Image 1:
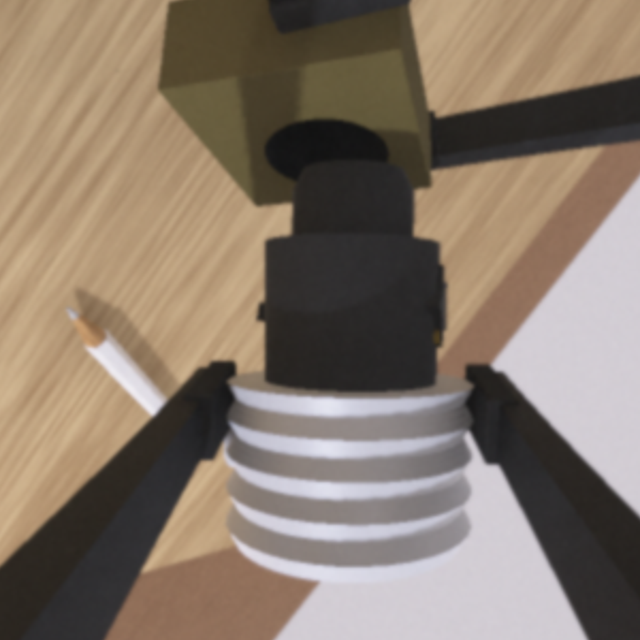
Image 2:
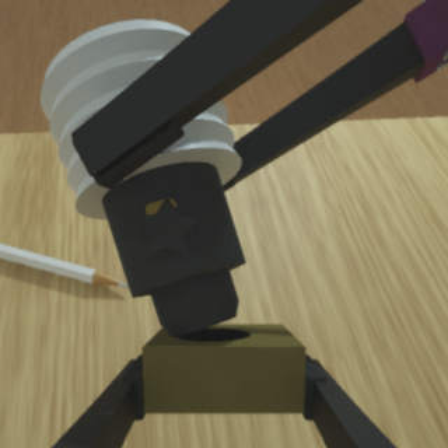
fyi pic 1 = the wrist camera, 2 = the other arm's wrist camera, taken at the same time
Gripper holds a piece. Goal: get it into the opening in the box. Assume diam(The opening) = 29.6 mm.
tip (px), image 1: (353, 172)
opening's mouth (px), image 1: (326, 156)
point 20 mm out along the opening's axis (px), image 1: (324, 233)
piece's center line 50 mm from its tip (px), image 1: (350, 382)
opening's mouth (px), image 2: (211, 334)
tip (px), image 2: (204, 326)
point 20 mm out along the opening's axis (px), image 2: (211, 279)
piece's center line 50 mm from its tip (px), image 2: (160, 187)
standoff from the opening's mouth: 4 mm
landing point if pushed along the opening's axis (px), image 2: (204, 337)
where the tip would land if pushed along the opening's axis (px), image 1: (353, 158)
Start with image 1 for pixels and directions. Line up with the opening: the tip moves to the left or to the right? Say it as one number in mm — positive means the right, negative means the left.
-6
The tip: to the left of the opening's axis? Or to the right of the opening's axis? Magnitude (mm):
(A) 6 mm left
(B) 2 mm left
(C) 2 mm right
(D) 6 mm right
D
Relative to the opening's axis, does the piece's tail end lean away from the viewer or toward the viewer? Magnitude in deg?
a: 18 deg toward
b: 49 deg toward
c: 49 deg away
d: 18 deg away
d
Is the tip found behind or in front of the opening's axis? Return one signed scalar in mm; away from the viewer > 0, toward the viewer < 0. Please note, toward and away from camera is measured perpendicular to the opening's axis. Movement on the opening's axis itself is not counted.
1
